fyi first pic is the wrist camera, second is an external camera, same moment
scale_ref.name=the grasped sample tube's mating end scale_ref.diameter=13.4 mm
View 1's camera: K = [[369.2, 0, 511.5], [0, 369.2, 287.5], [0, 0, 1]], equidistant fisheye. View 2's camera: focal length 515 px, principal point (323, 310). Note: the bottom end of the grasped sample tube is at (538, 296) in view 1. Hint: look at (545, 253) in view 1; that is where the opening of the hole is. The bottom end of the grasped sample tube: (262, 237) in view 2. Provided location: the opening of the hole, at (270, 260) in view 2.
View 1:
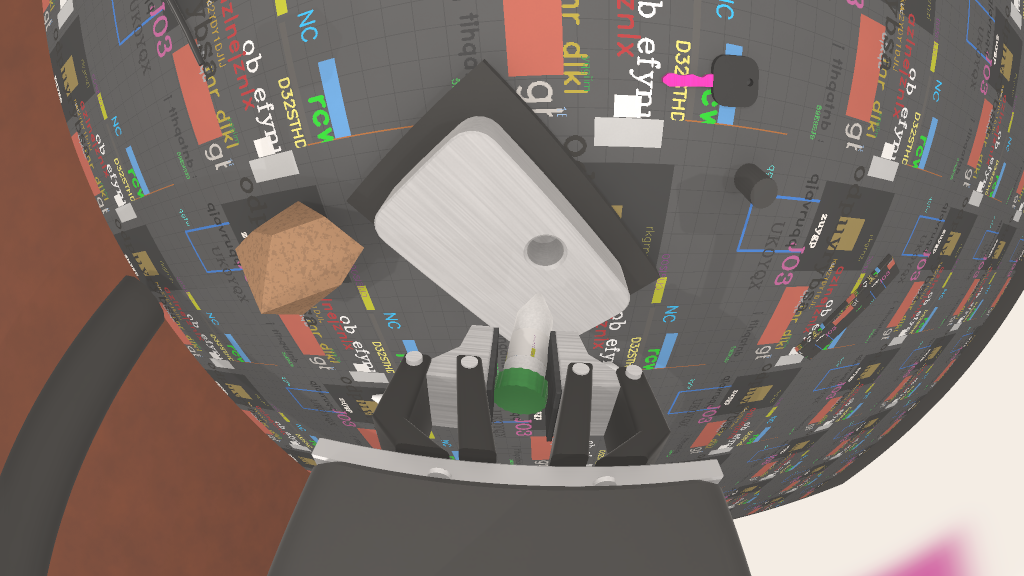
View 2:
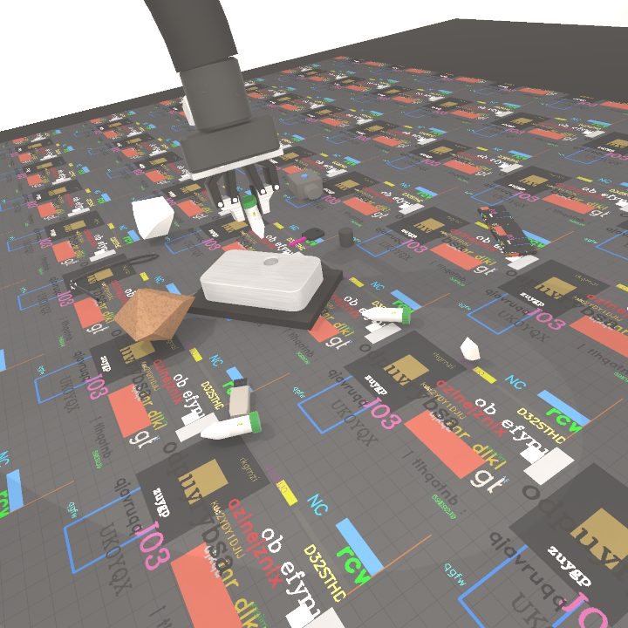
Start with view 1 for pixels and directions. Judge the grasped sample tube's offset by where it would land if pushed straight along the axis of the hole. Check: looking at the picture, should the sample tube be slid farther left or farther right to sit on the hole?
Farther right

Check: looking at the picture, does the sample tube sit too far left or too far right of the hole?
Too far left

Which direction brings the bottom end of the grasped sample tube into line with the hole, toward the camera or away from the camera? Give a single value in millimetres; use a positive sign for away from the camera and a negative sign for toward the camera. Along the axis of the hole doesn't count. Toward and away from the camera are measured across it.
1.0

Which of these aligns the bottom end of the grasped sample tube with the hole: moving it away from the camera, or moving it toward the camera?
Away

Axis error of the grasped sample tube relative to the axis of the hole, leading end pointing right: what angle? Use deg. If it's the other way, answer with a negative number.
8.5
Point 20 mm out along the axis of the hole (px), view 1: (547, 281)
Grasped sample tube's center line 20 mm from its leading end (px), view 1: (531, 335)
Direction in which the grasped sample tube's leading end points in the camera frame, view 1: [0.18, -0.65, 0.74]
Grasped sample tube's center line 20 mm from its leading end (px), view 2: (256, 221)
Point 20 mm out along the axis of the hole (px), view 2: (267, 244)
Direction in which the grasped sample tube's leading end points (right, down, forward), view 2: [0.25, 0.74, 0.63]
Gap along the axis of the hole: 29.9 mm
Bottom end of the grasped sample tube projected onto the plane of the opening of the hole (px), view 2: (267, 261)
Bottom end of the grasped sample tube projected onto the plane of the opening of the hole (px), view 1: (537, 251)
